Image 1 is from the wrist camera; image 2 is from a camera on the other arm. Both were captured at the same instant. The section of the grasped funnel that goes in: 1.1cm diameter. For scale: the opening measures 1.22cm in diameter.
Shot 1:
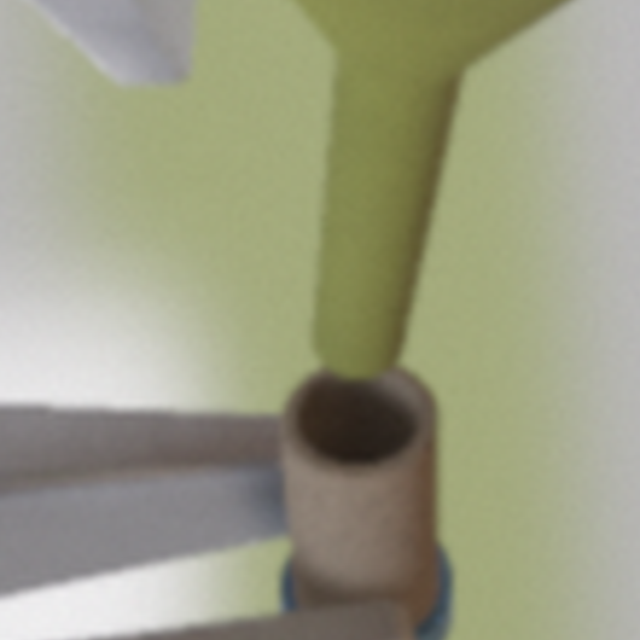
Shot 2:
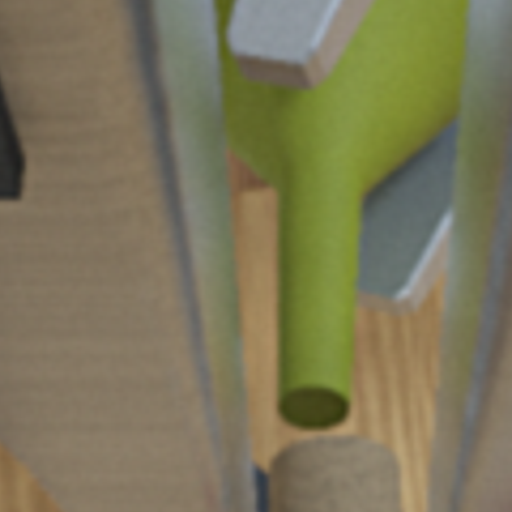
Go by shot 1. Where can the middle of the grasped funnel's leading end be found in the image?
(358, 342)
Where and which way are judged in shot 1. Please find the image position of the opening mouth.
(359, 415)
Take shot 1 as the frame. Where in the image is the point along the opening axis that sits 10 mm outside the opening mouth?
(356, 345)
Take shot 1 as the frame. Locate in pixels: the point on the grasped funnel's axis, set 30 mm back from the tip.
(393, 106)
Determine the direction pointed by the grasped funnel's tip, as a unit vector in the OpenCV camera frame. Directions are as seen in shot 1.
[-0.15, 0.75, 0.64]
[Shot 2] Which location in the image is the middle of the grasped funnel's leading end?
(313, 409)
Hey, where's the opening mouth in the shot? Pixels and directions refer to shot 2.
(334, 465)
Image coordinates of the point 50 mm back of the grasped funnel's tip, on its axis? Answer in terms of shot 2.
(322, 113)
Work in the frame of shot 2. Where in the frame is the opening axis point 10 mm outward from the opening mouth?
(332, 391)
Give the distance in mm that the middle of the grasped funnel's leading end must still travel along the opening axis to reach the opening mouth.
7.9 mm
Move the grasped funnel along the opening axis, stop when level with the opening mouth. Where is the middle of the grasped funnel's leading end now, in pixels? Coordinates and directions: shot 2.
(315, 468)
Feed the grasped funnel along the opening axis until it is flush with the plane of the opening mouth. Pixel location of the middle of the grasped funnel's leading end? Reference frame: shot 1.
(360, 397)
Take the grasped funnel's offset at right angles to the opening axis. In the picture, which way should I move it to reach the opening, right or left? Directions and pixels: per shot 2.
right
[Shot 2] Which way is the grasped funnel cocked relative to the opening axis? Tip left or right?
left
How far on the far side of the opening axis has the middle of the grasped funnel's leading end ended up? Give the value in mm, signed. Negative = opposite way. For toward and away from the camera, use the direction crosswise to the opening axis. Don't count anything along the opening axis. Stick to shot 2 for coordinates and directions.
+0.5
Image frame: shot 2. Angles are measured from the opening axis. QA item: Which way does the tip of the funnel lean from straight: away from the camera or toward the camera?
The tip leans 7° toward the camera.
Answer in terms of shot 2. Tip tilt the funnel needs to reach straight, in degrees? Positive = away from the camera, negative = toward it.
+7°
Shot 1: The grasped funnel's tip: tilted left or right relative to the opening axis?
left
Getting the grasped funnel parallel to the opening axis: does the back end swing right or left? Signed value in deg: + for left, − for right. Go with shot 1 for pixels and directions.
+7
